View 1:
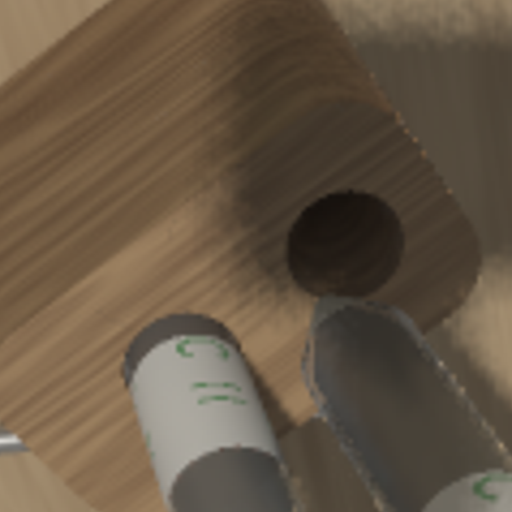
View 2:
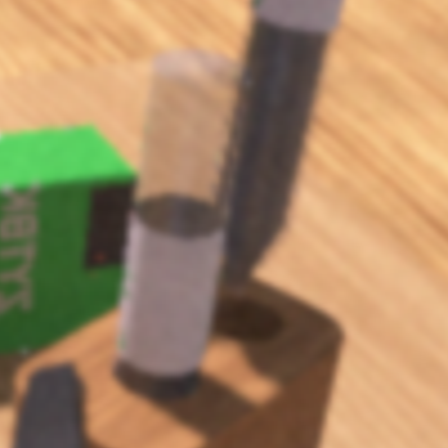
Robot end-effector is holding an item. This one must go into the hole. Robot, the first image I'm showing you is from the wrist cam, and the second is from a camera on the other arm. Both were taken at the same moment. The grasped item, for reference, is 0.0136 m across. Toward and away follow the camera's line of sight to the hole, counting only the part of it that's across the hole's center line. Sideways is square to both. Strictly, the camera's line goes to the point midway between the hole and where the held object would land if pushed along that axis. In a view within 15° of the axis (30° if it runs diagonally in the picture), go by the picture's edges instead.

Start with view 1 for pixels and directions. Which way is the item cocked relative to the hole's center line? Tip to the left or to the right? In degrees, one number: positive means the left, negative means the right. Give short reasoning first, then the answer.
Tip at (328, 308)
30 mm back along its center line: (417, 441)
If it were straight, that would be at (398, 450)
The difference has a component of 20.7 px to the right
At about 9.87 px/mm, that's 20.7 / 9.87 = 2.1 mm
Its back end leans asin(2.1 / 30) = 4° that way, so its tip points to the left
Answer: 4
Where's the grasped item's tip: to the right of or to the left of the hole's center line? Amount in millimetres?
left, 5.0 mm
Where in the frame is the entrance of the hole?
(345, 247)
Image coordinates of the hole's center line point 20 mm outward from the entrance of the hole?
(390, 331)
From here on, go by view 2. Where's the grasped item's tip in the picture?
(233, 288)
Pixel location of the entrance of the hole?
(242, 319)
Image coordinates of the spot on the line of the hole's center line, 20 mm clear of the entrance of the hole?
(260, 215)
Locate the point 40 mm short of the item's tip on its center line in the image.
(283, 59)
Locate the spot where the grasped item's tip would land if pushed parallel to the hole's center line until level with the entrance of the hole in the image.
(225, 331)
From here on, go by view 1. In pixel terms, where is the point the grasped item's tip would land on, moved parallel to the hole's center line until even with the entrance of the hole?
(311, 274)
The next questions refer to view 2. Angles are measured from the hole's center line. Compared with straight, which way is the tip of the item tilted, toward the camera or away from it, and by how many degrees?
Toward the camera, 3°
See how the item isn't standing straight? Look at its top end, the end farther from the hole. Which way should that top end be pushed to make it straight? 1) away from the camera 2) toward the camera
2
